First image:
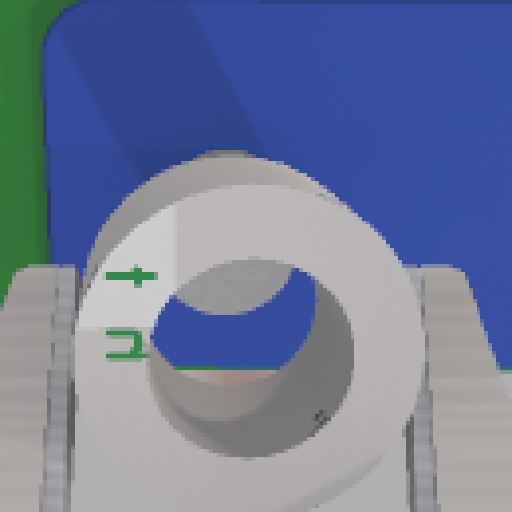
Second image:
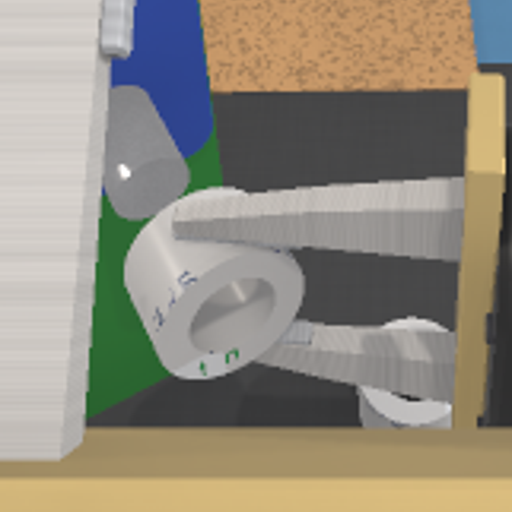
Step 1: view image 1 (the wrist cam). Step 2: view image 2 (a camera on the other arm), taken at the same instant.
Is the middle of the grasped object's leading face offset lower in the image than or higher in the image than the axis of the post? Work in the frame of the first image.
Lower
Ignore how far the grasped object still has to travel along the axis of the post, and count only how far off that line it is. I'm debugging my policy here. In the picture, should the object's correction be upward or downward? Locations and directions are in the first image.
Upward
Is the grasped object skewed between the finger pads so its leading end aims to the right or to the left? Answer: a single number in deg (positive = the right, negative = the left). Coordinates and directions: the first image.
-6
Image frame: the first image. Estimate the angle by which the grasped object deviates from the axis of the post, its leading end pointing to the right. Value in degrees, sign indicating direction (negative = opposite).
-6
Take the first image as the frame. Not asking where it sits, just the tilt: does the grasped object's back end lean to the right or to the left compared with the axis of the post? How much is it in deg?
6 degrees right
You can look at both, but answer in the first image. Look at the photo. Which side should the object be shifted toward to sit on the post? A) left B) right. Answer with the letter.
A
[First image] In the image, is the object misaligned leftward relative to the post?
No
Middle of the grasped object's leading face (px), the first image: [230, 303]
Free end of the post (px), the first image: [224, 245]
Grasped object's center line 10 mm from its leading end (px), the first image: [240, 331]
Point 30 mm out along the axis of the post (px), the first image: [220, 311]
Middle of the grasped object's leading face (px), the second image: [195, 247]
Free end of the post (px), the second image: [151, 189]
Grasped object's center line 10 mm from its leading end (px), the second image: [214, 282]
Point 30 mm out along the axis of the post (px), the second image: [207, 297]
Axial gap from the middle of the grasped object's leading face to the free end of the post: 19 mm
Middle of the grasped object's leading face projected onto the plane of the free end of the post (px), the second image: [161, 182]
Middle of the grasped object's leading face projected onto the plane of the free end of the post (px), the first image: [231, 262]
